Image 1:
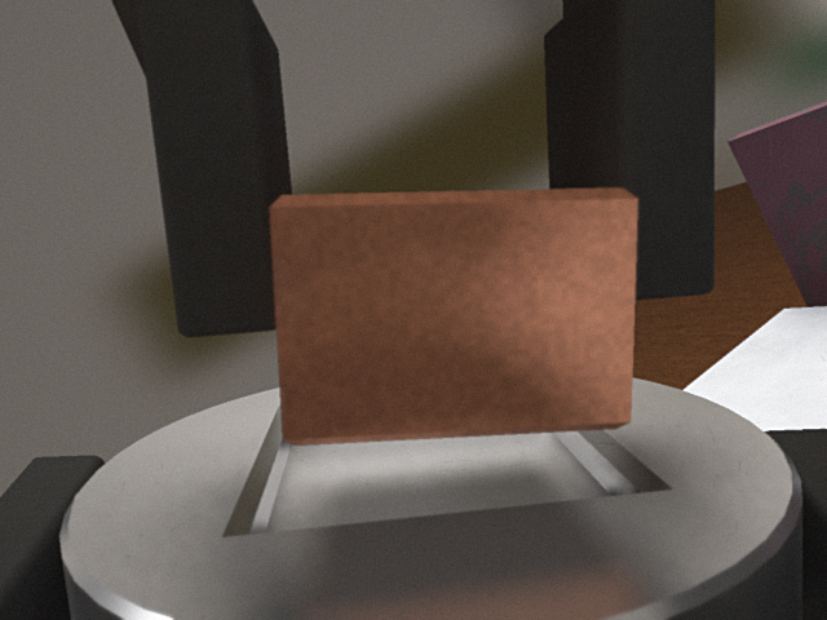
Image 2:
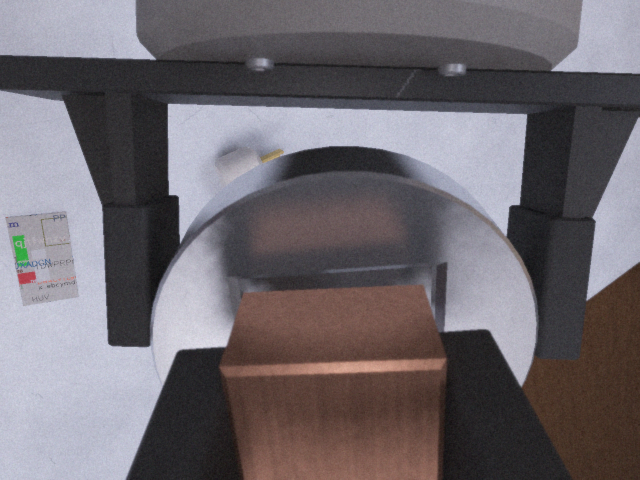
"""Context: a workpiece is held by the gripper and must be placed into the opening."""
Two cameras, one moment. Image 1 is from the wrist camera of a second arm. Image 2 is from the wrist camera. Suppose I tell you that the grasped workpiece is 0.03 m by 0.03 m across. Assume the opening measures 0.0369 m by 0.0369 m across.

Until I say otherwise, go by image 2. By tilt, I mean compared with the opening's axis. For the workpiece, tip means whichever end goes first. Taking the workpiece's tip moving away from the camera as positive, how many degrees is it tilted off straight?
2°
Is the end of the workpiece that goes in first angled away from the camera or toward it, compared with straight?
away
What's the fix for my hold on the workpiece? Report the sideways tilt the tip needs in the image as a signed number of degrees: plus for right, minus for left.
-3°
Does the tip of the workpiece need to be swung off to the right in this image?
No.
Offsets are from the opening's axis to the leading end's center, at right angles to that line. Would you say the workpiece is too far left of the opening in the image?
Yes
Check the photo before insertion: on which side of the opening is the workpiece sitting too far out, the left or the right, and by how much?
The left, 0.9 mm
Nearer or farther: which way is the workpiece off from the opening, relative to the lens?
Nearer
